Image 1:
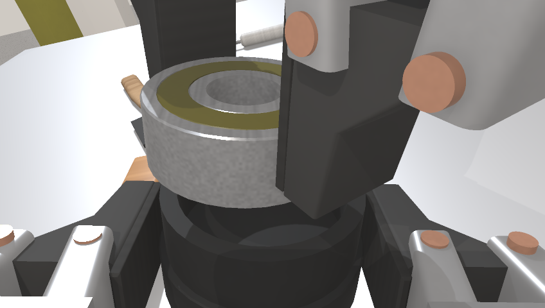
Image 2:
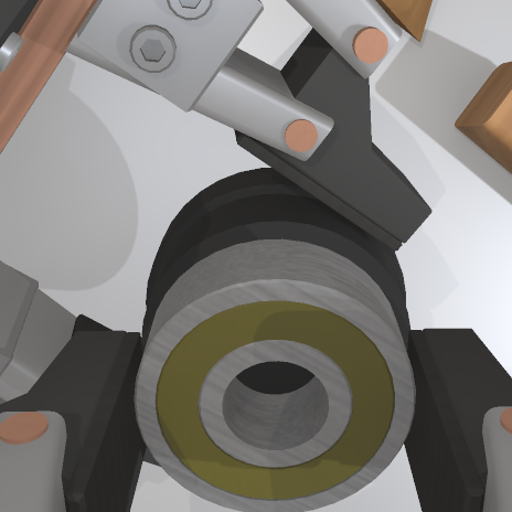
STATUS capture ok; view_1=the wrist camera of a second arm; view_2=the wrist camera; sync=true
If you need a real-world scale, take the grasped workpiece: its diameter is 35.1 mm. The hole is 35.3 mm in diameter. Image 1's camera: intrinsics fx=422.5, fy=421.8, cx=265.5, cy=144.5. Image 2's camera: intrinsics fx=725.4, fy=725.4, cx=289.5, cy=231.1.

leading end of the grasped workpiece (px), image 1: [243, 149]
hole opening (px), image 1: [263, 185]
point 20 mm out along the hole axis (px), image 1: [265, 97]
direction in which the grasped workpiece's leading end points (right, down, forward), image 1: [-0.05, 0.86, 0.51]
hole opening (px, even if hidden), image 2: [276, 347]
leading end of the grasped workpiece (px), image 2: [275, 354]
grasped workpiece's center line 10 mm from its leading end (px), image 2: [275, 396]
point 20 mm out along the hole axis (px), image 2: [277, 425]
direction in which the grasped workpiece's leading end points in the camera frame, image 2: [-0.02, -0.38, 0.92]
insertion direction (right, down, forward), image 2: [-0.02, -0.35, 0.93]
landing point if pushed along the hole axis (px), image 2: [275, 318]
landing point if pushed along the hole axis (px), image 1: [243, 194]
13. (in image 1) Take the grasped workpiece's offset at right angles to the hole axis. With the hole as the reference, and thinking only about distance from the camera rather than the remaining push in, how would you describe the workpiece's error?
Closer to the camera than the target
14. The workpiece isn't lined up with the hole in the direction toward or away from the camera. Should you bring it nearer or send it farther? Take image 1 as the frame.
Farther
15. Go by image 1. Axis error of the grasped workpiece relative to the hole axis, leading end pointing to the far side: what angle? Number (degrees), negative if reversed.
-1.1
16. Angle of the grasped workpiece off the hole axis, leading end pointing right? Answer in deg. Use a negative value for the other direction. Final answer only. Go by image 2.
-0.2
